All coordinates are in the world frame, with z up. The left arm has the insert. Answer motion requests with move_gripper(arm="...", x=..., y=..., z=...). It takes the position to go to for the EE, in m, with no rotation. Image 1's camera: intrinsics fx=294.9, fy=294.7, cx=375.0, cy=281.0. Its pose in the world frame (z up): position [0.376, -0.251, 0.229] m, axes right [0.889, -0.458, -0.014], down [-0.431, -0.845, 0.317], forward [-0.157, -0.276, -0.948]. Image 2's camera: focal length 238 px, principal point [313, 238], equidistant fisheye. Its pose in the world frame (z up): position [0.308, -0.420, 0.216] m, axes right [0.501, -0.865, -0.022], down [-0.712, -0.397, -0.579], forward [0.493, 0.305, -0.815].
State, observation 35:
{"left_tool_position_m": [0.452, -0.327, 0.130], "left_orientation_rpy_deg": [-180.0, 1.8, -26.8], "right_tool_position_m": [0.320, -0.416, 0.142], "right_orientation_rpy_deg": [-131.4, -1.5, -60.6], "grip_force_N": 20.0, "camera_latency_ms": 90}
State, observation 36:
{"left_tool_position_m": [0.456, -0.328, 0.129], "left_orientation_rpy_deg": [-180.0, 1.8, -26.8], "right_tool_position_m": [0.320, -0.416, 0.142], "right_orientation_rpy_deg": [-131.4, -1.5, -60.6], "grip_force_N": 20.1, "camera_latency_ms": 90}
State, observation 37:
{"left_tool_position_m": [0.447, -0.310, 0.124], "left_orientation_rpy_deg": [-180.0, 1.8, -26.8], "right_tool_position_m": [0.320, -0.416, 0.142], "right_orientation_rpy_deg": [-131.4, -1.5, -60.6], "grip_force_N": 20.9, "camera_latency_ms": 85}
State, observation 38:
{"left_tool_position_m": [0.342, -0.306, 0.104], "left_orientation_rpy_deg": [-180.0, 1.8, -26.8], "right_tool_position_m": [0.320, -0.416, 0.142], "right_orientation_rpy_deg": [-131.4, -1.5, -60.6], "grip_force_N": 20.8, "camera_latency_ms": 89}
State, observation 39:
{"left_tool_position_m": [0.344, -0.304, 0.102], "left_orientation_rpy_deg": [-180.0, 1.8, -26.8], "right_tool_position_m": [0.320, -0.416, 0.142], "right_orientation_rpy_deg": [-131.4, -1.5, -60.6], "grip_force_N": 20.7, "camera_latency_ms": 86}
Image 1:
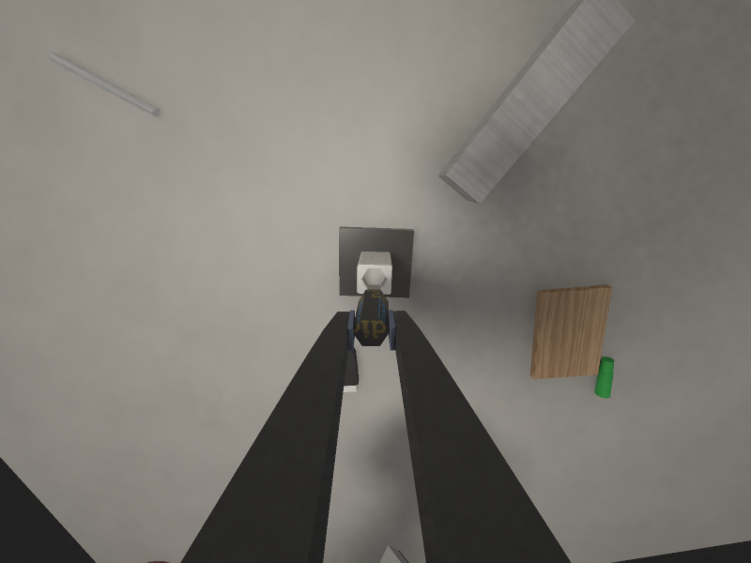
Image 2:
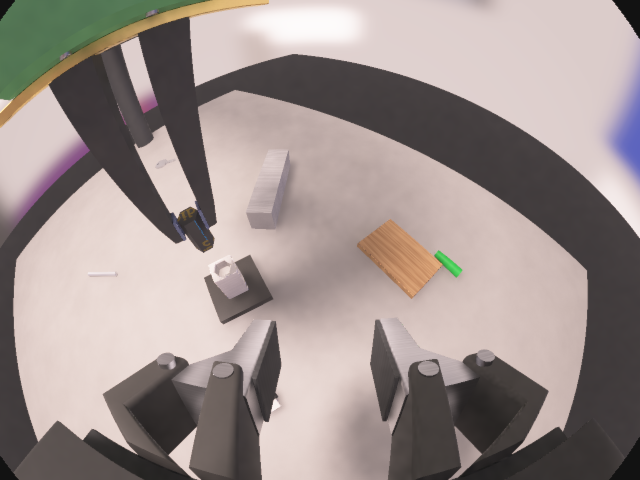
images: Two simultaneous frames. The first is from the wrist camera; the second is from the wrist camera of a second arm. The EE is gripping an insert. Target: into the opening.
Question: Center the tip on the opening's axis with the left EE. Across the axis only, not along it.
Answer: move_gripper(arm="left", x=0.344, y=-0.304, z=0.102)
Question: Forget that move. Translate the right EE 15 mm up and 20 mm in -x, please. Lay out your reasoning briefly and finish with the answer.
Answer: Now at [0.320, -0.416, 0.142]
Move by [-0.020, 0.000, 0.015]
x: 0.320 - 0.020 = 0.300
y: -0.416 + 0.000 = -0.416
z: 0.142 + 0.015 = 0.157
=> move_gripper(arm="right", x=0.300, y=-0.416, z=0.157)
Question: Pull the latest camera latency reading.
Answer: 86 ms
